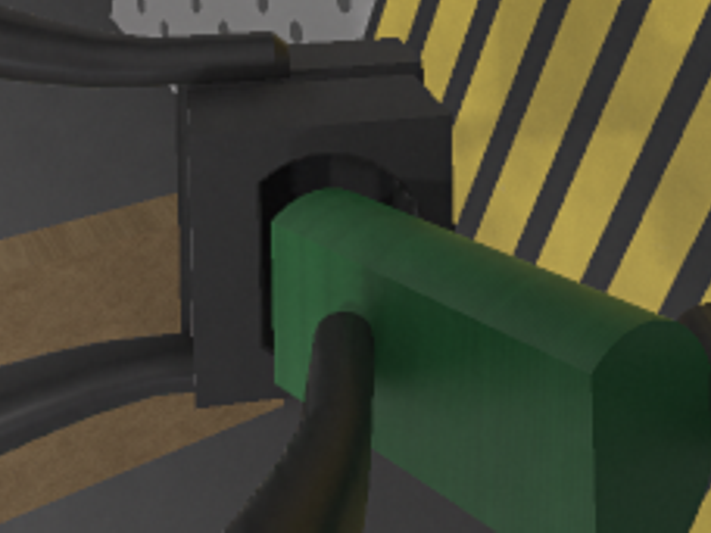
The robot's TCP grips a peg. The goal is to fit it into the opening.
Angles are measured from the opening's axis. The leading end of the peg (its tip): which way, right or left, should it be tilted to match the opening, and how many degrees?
Right, 28°

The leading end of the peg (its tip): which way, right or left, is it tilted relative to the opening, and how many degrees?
Left, 28°

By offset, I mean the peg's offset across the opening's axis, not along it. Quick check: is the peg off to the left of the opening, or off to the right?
It's off to the left.

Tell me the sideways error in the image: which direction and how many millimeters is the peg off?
Left, 2 mm

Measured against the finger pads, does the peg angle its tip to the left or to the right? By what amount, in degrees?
left, 40 degrees

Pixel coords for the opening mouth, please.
(326, 258)

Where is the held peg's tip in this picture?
(318, 286)

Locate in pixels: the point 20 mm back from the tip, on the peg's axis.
(442, 351)

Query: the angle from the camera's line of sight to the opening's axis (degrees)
23 degrees

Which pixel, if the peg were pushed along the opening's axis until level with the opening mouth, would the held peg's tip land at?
(310, 260)

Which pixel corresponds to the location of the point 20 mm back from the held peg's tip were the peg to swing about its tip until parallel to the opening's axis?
(345, 376)

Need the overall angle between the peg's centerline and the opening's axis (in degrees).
29 degrees
